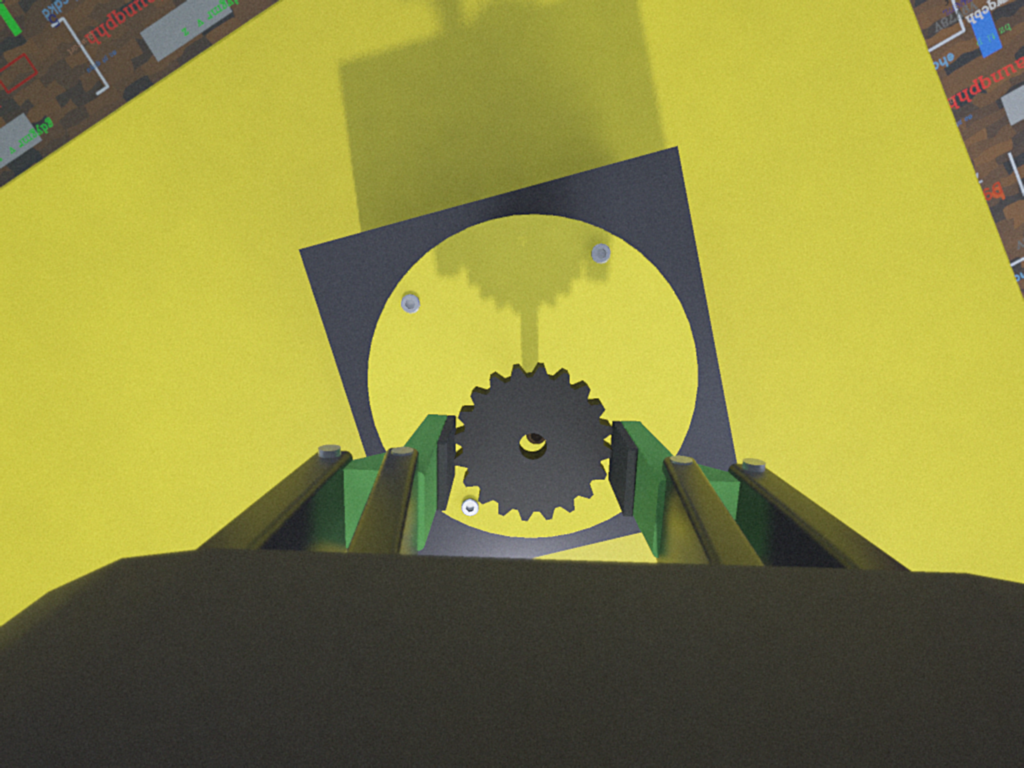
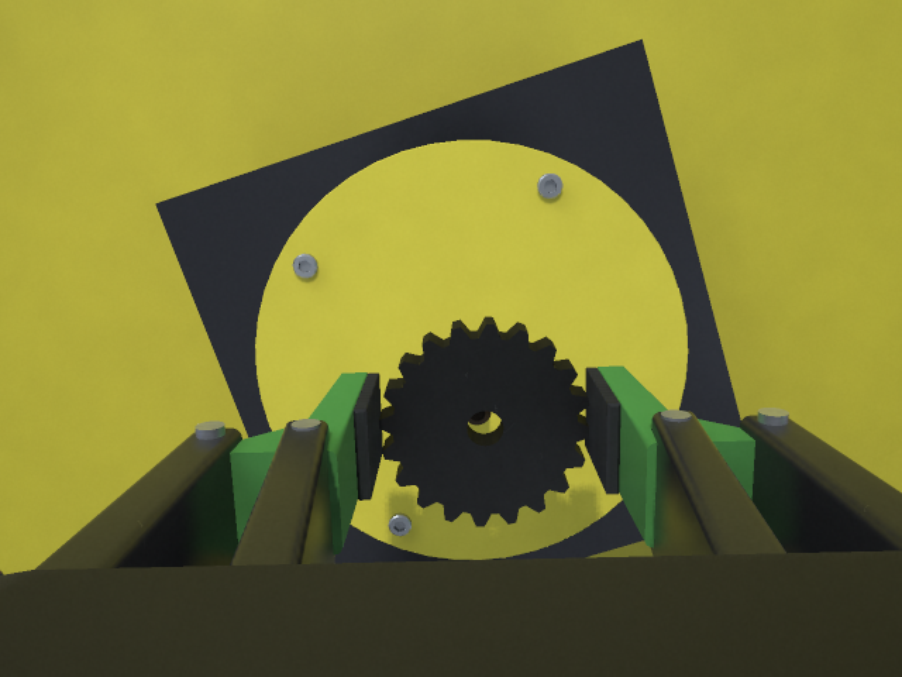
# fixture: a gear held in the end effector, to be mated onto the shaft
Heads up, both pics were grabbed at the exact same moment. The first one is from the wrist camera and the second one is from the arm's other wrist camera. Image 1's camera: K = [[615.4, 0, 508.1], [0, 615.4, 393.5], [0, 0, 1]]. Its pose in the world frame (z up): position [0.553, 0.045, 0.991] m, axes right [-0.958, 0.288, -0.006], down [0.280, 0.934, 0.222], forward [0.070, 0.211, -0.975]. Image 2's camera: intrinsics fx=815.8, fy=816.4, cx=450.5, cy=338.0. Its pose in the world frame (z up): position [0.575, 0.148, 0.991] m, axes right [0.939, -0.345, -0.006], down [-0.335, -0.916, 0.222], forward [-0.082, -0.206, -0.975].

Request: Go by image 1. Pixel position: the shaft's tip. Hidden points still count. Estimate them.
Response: (536, 435)
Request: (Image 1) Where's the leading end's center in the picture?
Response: (532, 438)
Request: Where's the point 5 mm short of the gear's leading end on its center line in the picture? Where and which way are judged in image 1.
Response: (532, 443)
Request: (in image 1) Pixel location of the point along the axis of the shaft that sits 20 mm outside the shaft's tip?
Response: (539, 458)
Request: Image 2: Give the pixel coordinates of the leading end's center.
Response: (484, 416)
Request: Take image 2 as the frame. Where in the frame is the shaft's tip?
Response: (477, 413)
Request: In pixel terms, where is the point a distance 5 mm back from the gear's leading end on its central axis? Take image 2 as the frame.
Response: (484, 424)
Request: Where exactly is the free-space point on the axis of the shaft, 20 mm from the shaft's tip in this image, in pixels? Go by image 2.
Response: (479, 446)
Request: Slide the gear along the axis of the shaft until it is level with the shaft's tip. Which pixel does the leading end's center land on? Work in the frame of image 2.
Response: (483, 413)
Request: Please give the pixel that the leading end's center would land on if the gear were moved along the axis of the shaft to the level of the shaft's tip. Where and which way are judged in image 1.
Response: (531, 435)
